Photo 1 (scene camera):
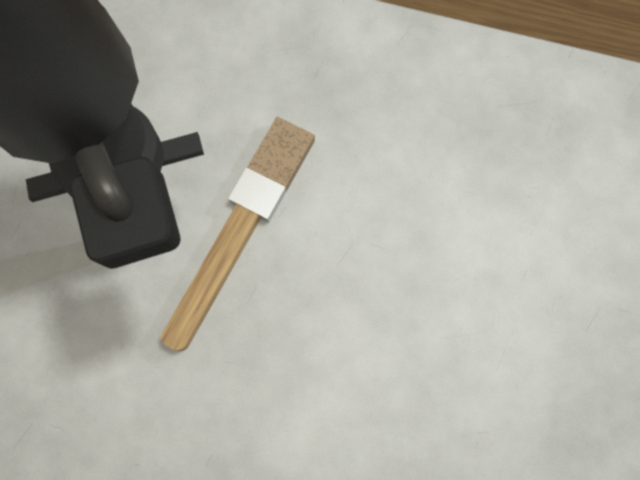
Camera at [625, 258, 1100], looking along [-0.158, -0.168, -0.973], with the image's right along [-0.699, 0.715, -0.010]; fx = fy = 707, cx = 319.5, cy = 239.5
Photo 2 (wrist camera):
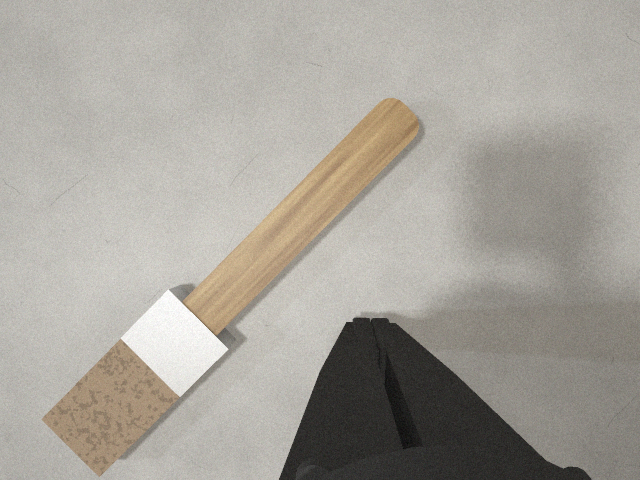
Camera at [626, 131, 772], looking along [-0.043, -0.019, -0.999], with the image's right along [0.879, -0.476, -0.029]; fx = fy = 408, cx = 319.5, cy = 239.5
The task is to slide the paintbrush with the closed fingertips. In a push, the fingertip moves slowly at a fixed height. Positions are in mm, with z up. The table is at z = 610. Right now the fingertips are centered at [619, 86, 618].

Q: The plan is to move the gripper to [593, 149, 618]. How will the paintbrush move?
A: It slides, and turns counterclockwise by about 25° (seen from above).

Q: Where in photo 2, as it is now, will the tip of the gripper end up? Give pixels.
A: [231, 223]

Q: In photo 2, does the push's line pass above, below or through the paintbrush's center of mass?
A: Above it

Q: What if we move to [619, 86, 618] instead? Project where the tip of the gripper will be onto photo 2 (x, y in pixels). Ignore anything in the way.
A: [371, 336]

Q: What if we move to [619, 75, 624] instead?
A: [387, 370]
